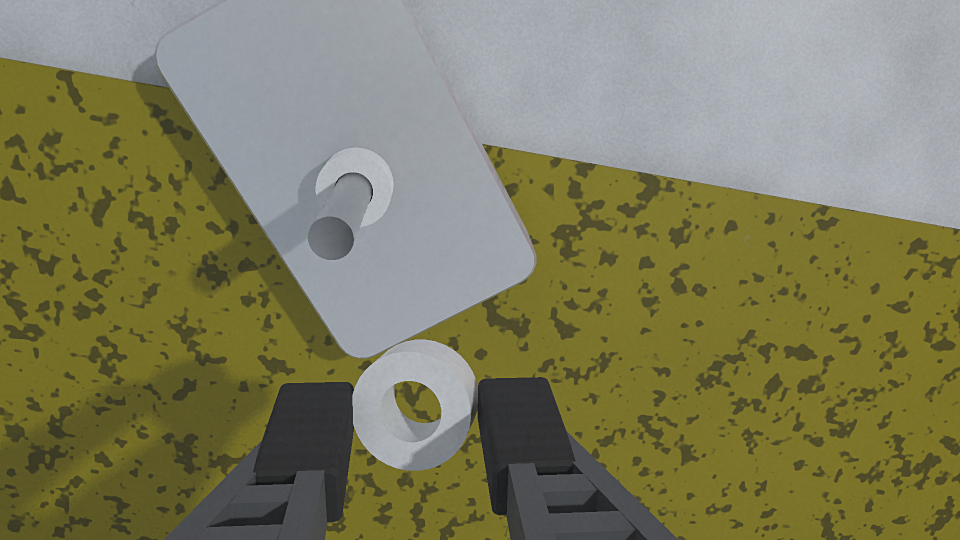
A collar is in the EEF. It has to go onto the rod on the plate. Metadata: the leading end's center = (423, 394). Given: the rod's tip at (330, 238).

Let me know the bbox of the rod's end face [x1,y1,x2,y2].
[307, 216, 353, 260]

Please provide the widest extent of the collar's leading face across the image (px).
113 px

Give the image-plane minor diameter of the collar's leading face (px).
107 px

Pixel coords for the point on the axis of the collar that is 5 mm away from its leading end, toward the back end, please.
(415, 404)

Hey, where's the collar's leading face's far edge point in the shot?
(408, 446)

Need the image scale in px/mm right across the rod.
5.5

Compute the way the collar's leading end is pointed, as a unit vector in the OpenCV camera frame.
[0.13, -0.11, 0.98]

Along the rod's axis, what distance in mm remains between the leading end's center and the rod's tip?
30 mm

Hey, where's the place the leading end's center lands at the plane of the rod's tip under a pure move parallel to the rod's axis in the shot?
(426, 317)

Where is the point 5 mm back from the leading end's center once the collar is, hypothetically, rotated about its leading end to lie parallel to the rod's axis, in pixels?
(422, 411)

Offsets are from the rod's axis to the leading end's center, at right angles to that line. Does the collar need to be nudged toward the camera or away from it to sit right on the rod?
Toward it

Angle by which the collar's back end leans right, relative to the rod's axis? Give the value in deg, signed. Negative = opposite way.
-13

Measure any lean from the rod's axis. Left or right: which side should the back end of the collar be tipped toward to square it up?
Right

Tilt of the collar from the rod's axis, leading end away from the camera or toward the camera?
away

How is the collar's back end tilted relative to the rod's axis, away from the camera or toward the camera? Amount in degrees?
toward, 10°

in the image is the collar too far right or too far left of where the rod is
too far right
